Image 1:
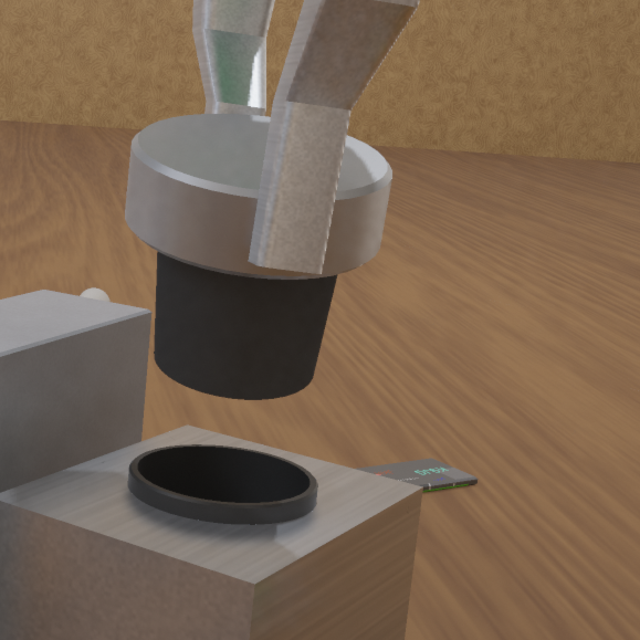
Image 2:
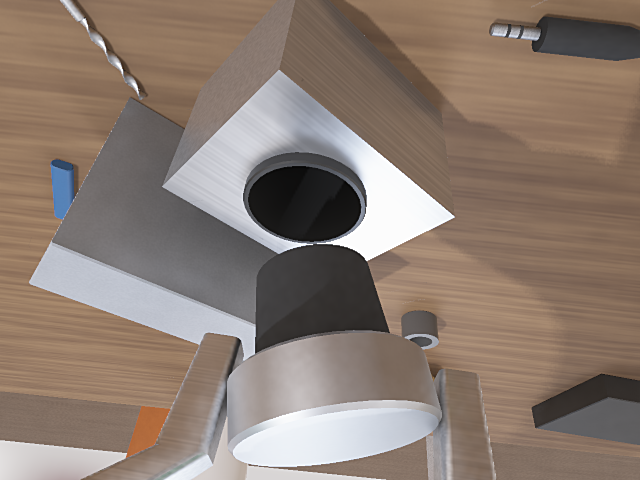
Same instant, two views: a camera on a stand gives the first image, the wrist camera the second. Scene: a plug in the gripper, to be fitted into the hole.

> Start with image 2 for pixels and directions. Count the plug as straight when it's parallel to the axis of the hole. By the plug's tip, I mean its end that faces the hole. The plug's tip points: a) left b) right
a

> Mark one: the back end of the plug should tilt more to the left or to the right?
left

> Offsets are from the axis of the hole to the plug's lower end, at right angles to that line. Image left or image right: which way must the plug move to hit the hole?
Image left

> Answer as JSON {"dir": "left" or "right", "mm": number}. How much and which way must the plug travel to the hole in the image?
{"dir": "left", "mm": 4}

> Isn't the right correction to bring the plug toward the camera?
Yes

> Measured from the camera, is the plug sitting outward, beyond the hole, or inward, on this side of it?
Outward

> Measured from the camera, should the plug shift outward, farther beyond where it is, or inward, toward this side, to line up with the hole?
Inward
